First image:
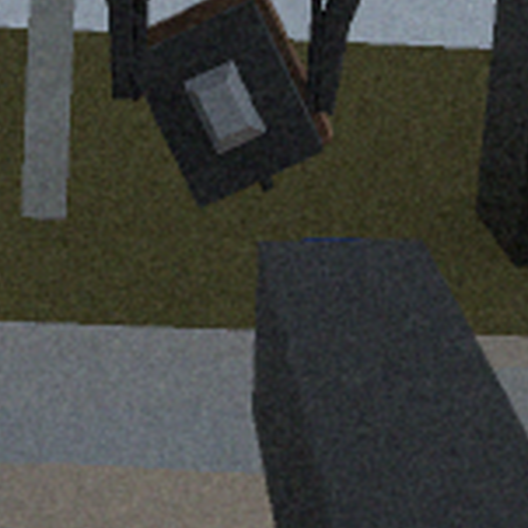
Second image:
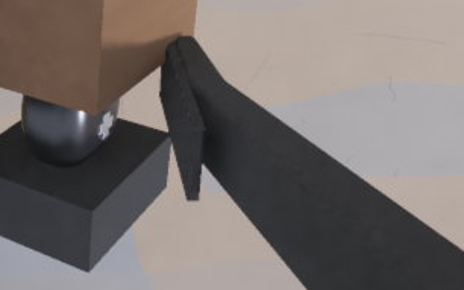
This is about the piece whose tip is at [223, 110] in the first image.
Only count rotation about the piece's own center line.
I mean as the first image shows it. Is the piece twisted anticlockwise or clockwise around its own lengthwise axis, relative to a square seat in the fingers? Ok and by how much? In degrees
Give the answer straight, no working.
29.8° anticlockwise
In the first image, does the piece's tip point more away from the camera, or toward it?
toward
